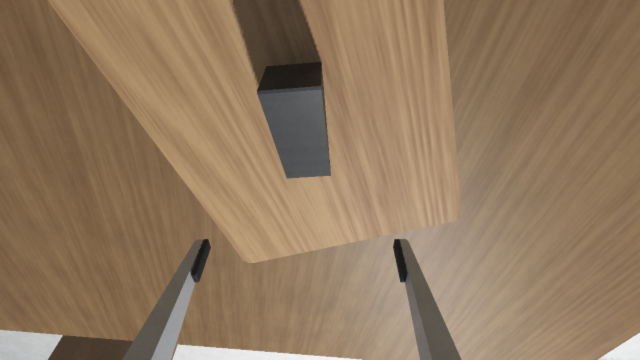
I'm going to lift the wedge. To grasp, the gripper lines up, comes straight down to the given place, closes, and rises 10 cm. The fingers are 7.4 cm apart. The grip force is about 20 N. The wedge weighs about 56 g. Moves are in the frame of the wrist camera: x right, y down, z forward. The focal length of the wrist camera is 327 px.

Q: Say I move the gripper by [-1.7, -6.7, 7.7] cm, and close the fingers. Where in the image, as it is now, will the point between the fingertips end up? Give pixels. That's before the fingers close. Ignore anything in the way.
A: [281, 114]

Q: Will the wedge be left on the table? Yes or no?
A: No
